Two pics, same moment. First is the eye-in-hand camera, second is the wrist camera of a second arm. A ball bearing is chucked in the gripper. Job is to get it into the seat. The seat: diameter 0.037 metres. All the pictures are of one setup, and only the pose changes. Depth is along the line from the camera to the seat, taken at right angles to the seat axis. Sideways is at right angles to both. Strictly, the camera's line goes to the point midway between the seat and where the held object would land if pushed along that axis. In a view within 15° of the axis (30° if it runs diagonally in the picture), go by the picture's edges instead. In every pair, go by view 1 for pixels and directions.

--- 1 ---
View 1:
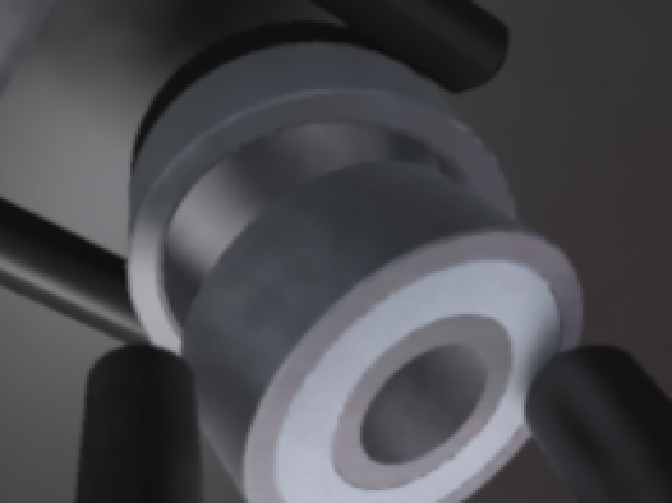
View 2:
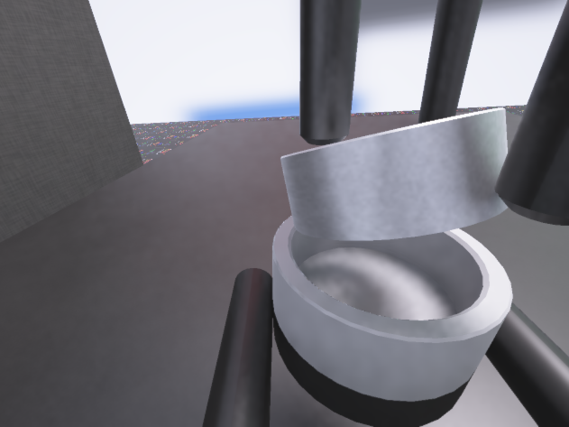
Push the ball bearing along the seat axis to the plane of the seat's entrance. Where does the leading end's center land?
(320, 269)

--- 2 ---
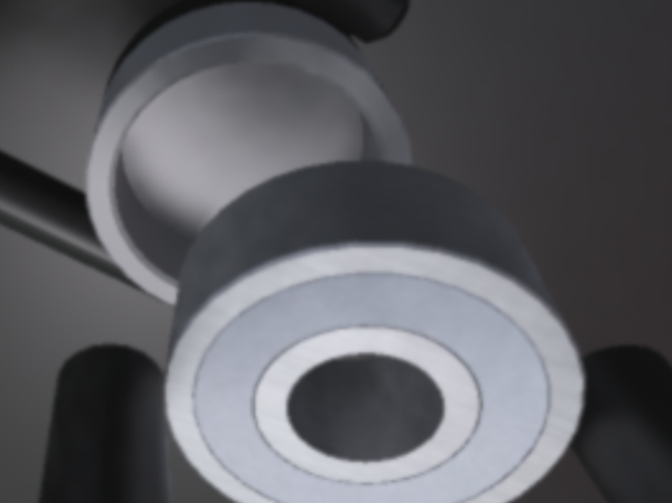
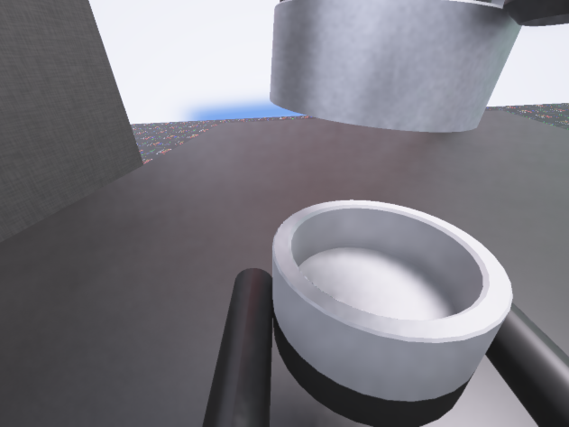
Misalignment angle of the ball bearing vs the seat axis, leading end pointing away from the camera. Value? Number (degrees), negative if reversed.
-1
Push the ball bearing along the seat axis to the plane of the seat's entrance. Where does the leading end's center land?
(312, 191)
